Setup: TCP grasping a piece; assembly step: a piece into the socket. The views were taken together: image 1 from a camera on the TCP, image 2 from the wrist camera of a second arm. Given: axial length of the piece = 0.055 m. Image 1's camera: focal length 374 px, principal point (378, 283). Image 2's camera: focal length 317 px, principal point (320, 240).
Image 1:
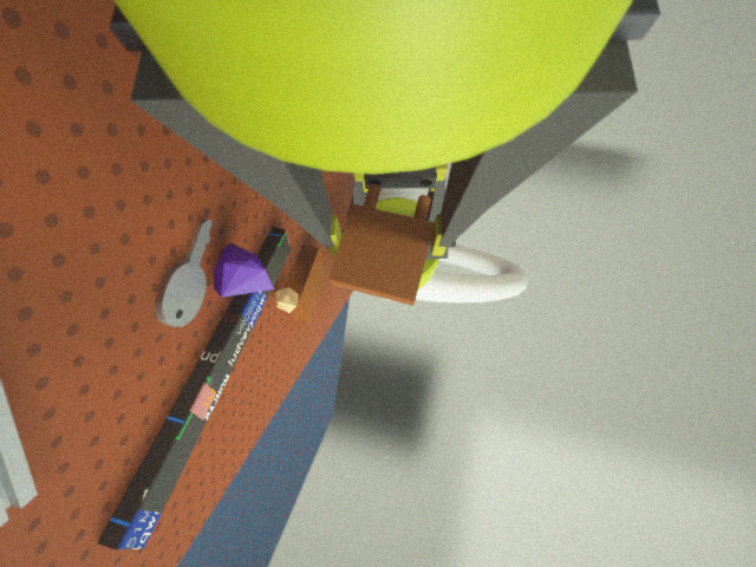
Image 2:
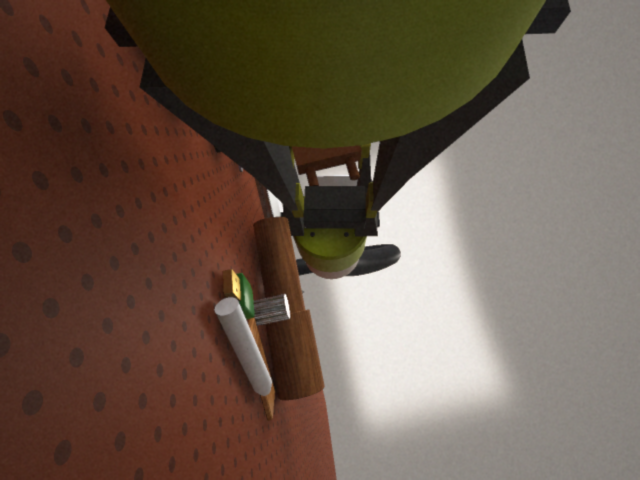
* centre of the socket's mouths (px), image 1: (400, 183)
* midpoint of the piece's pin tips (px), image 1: (400, 191)
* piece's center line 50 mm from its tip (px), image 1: (374, 283)
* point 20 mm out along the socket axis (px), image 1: (400, 218)
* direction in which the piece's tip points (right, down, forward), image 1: [0.26, -0.95, 0.19]
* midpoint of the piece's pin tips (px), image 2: (334, 183)
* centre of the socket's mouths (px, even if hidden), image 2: (334, 190)
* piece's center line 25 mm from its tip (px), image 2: (325, 149)
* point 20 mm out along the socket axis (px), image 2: (335, 162)
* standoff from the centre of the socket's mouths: 5 mm
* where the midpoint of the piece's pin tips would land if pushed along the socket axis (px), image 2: (334, 189)
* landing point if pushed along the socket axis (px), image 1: (400, 183)
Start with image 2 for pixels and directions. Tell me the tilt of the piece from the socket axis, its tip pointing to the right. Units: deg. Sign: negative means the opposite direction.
15
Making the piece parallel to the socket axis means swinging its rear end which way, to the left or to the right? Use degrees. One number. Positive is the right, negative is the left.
15
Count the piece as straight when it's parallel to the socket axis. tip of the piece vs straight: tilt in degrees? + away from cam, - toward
+4°
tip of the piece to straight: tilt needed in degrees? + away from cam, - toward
-4°
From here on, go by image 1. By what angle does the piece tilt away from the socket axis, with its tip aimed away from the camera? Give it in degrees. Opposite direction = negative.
-4
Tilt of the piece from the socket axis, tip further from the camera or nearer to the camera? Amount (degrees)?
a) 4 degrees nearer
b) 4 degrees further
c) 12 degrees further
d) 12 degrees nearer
a
